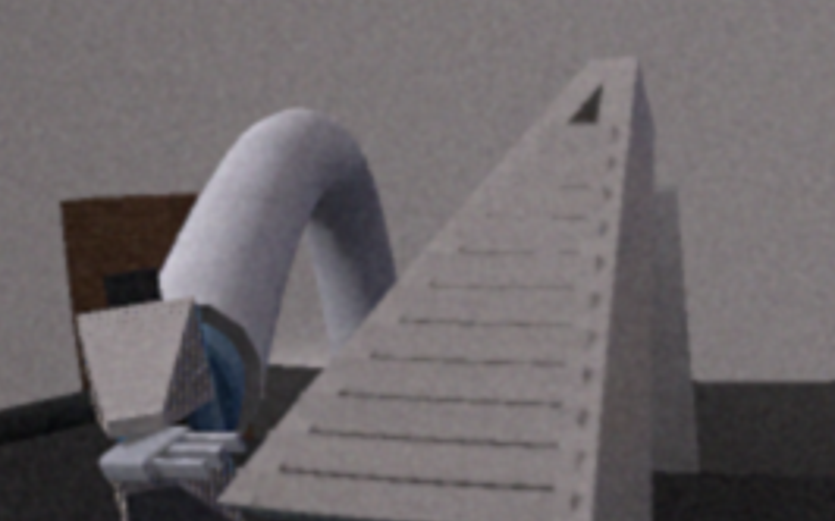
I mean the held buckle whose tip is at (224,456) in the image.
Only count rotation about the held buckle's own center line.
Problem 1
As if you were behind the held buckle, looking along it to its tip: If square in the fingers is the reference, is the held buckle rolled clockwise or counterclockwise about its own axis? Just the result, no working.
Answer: Clockwise
